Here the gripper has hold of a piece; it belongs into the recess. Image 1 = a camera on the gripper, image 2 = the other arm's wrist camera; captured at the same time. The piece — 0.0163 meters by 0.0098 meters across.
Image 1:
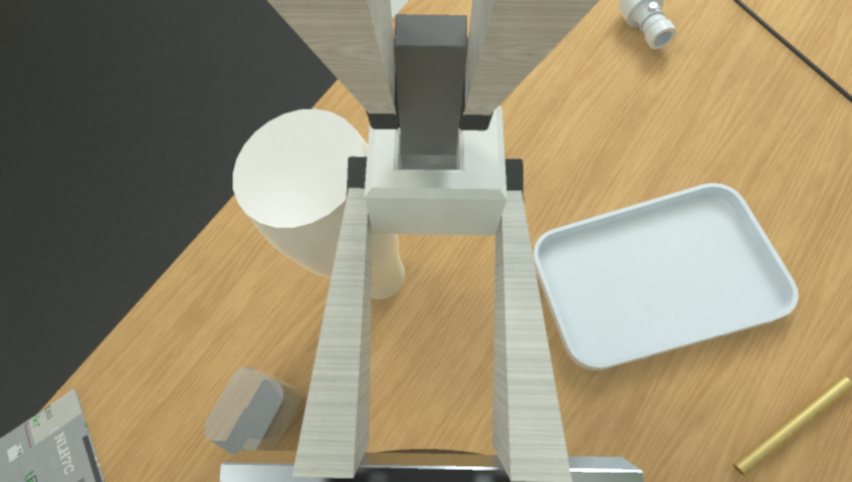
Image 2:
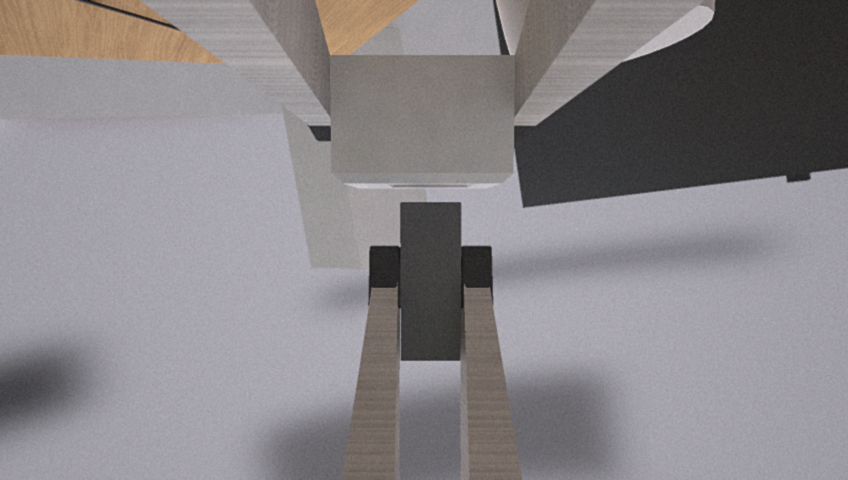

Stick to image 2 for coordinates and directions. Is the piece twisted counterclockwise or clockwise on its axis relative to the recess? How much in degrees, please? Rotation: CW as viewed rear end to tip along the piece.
0 degrees

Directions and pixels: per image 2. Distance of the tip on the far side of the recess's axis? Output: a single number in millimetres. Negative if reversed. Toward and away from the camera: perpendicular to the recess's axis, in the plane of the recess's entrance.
0.0

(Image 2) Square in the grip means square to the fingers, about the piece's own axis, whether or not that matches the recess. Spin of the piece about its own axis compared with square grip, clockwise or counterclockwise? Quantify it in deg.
0 degrees
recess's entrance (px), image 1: (429, 149)
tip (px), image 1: (429, 141)
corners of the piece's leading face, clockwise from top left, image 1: (403, 128), (455, 128), (455, 155), (402, 155)
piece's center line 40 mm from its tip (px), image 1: (430, 41)
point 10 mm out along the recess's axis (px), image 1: (429, 130)
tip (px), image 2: (430, 202)
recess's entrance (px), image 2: (430, 186)
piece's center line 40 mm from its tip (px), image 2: (430, 344)
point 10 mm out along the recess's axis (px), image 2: (430, 222)
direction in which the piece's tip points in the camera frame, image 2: [0.00, -1.00, -0.08]
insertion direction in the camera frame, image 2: [0.00, -1.00, -0.08]
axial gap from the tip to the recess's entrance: 4.4 mm
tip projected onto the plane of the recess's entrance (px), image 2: (430, 186)
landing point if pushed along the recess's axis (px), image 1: (429, 149)
